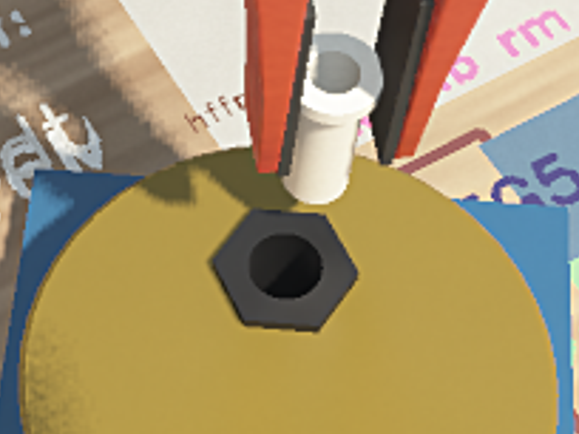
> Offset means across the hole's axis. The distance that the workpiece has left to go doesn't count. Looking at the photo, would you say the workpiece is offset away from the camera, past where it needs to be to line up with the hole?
Yes

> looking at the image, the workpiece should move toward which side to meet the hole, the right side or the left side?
the left side

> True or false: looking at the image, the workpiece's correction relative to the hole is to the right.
False

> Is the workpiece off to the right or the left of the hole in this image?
The right

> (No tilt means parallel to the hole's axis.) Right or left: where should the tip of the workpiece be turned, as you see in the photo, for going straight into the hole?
right
